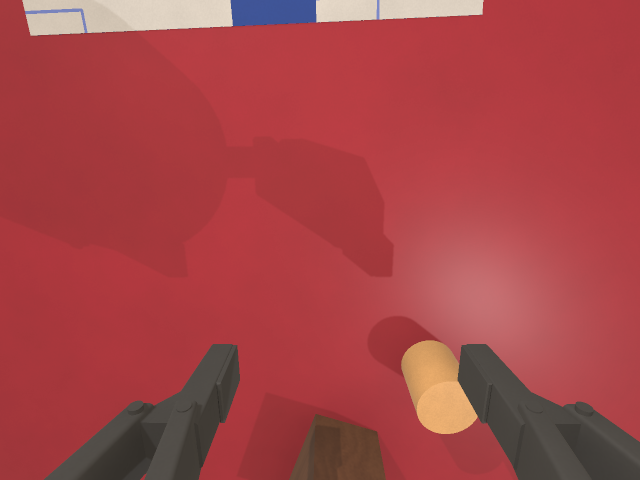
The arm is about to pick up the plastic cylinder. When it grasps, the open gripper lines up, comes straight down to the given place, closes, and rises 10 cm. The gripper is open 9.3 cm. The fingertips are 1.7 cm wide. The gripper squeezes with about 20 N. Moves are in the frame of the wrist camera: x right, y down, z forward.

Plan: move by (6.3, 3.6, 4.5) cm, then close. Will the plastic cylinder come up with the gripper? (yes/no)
yes

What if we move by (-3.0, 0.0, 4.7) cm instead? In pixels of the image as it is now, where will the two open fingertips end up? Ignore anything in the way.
(205, 332) and (371, 332)

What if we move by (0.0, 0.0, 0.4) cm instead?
(240, 358) and (454, 359)
